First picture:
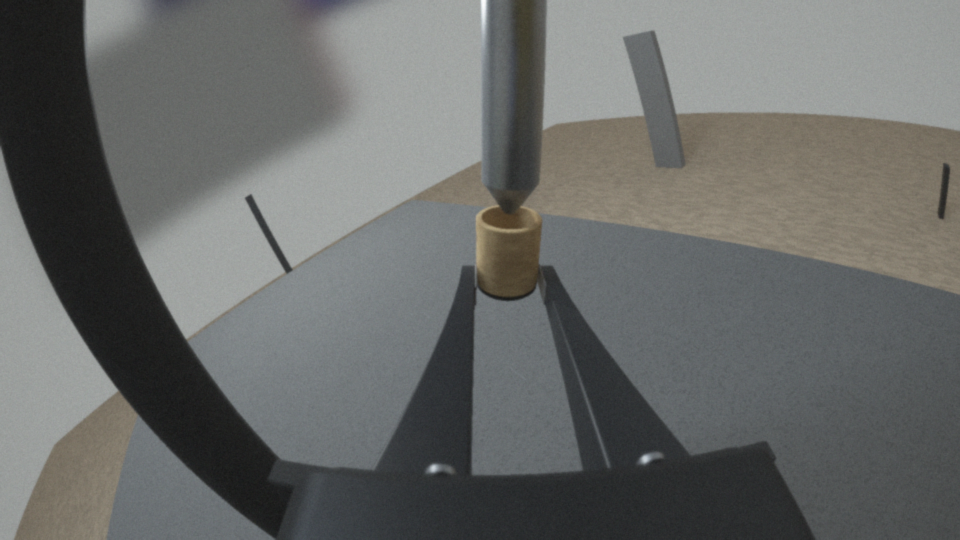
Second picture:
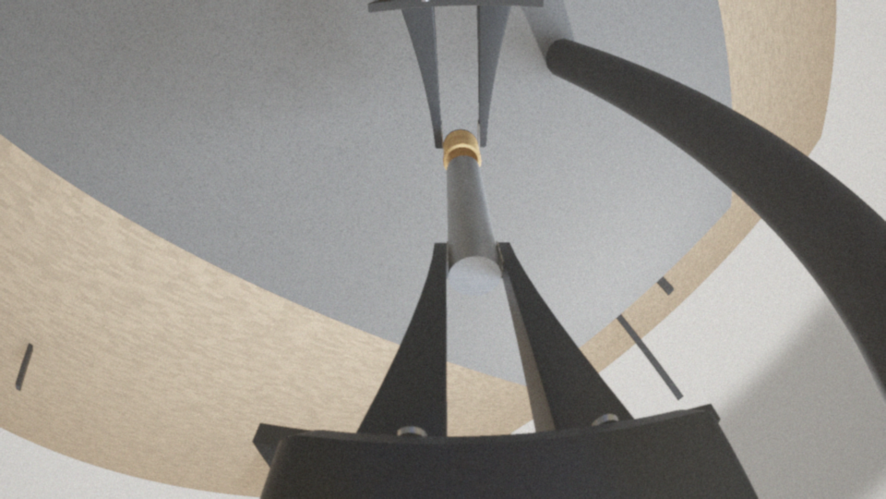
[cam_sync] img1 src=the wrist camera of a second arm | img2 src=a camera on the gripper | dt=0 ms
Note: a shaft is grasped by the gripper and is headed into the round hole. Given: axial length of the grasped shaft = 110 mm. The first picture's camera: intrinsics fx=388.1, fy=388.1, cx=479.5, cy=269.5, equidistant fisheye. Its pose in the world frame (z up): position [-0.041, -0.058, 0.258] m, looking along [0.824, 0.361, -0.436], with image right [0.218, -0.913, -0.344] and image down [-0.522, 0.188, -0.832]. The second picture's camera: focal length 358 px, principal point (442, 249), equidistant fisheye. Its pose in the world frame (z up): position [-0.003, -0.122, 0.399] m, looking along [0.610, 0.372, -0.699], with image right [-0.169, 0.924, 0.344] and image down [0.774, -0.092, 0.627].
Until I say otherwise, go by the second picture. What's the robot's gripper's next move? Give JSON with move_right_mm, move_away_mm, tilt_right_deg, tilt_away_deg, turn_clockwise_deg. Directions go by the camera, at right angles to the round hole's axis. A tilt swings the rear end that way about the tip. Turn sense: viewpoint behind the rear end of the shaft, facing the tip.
{"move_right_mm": 0.0, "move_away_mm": 0.1, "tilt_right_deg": 0, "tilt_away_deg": 1, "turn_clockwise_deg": 0}
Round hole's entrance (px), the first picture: (509, 217)
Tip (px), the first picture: (509, 211)
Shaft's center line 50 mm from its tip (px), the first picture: (513, 75)
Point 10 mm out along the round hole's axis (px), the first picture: (510, 192)
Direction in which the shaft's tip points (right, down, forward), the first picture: [0.00, 0.84, 0.54]
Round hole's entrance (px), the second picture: (462, 161)
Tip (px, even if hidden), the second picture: (462, 162)
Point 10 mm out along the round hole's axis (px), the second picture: (462, 168)
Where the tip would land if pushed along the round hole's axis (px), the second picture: (462, 161)
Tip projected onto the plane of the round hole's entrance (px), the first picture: (509, 217)
